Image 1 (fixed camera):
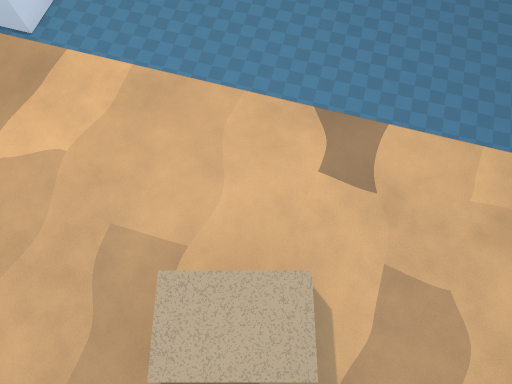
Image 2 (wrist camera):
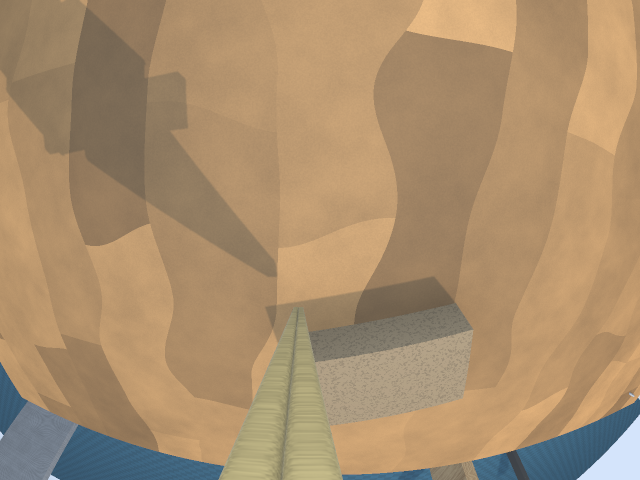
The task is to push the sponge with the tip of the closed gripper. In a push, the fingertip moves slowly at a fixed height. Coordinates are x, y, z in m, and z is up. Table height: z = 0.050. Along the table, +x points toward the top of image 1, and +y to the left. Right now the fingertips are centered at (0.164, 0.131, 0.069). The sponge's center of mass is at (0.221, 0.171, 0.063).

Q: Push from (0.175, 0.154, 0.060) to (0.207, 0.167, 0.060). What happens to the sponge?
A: It slides along with almost no turn.
